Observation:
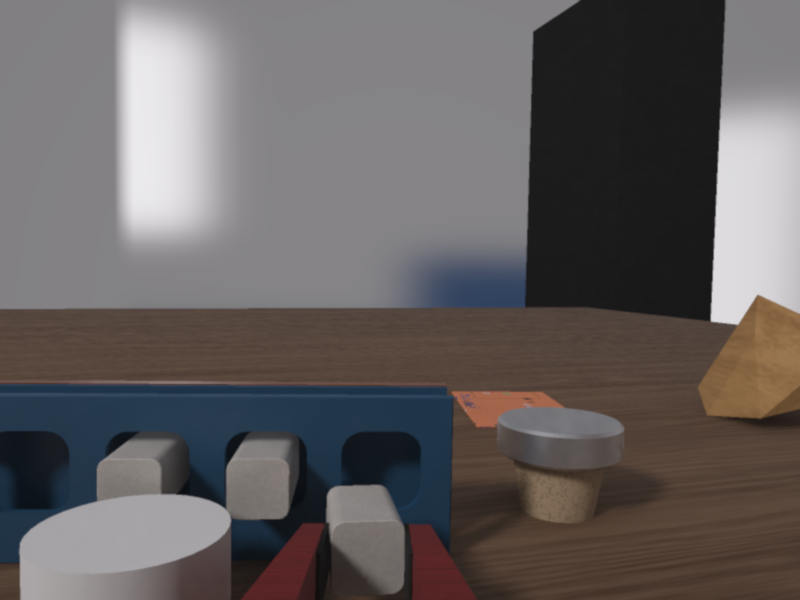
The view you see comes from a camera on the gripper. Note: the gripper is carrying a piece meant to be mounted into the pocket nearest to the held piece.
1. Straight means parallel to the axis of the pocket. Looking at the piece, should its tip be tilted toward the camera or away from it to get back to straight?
toward

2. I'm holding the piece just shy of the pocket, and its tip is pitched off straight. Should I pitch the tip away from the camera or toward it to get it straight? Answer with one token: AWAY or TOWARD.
TOWARD

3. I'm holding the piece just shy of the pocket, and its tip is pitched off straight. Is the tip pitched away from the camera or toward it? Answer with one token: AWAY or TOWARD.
AWAY

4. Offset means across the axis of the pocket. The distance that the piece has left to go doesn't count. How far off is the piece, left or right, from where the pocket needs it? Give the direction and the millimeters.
7 mm left

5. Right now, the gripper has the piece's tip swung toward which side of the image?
Left

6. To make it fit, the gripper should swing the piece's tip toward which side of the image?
Right

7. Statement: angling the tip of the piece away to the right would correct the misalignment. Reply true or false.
true

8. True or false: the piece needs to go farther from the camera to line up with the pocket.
False

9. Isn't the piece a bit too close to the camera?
No

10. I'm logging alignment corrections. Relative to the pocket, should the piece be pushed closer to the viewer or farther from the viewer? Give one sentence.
It should be pushed closer to the viewer.
